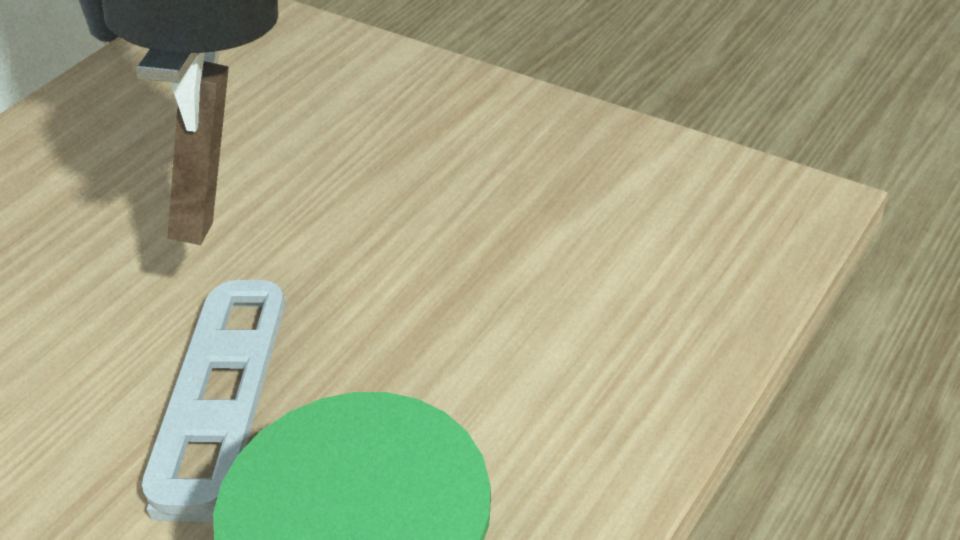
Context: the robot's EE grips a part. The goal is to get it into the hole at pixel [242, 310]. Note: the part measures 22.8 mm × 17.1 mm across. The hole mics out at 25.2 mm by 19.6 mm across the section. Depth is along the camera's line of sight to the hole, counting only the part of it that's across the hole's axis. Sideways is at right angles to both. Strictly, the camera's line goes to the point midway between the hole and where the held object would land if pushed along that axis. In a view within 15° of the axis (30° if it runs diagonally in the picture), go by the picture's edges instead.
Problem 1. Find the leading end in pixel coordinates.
(190, 231)
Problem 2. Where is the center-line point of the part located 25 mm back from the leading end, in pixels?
(194, 189)
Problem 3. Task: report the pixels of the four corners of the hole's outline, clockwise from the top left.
(230, 293), (265, 293), (255, 327), (219, 327)
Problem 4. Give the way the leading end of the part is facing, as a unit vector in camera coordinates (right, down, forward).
[-0.21, 0.83, 0.52]
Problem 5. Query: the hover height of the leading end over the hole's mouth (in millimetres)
52.5
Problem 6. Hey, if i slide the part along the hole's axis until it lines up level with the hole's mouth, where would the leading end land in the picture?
(214, 302)
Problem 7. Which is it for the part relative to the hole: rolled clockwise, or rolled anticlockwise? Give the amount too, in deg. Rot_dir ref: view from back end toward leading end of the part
0°
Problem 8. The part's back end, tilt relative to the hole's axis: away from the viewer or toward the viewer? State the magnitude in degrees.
5° away
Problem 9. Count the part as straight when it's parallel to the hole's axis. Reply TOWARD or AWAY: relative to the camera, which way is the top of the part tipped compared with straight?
AWAY
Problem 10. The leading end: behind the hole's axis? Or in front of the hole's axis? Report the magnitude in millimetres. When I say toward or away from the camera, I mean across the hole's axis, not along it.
12.5 mm behind
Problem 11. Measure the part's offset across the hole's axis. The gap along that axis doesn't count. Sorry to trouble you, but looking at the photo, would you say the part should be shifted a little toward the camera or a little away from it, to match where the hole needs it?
toward
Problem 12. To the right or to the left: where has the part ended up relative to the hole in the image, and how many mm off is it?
To the left, 12.9 mm
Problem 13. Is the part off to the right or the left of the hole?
It's off to the left.
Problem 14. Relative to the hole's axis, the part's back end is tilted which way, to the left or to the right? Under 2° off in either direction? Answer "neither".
Right
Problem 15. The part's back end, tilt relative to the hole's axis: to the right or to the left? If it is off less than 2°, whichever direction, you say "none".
Right
